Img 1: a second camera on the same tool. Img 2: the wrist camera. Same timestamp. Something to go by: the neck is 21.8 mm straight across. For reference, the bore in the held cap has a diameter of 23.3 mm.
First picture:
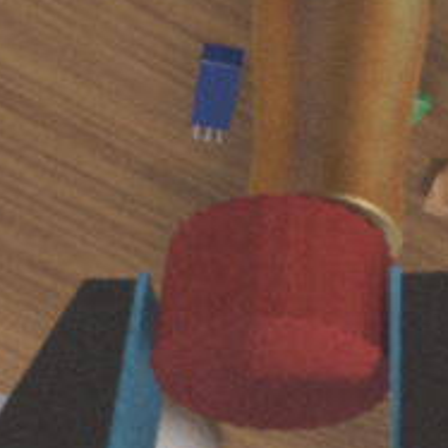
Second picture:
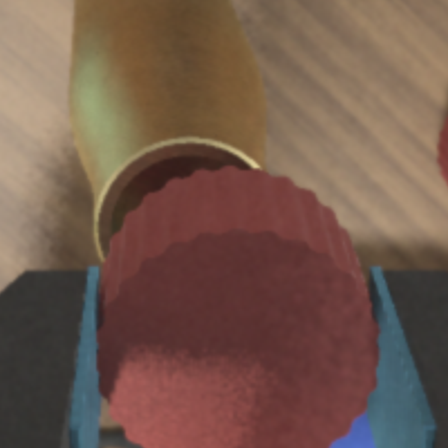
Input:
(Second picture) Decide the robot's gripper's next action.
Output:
Tilt the held cap's rear end 3 degrees right, pivoting on its leading end. Move the held cap 3.5 mm left and 5.3 mm toward the camera. Then push it straight on.
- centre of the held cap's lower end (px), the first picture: [279, 264]
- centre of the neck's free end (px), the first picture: [320, 243]
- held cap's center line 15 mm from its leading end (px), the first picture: [272, 366]
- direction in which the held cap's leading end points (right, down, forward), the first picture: [0.13, -0.69, 0.71]
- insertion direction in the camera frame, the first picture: [0.18, -0.70, 0.69]
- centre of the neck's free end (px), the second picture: [187, 227]
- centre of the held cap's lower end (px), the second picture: [230, 286]
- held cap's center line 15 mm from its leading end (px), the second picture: [236, 351]
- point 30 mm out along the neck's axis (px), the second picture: [208, 351]
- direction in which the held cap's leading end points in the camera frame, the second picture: [0.00, -0.40, 0.92]
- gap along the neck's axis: 6.5 mm
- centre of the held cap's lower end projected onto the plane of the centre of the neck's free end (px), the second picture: [225, 262]
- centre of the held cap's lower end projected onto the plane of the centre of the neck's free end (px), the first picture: [284, 223]

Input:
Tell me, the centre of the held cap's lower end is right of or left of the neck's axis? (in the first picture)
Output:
left

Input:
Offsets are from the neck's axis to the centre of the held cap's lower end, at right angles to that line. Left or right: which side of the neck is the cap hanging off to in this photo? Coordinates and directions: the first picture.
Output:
left
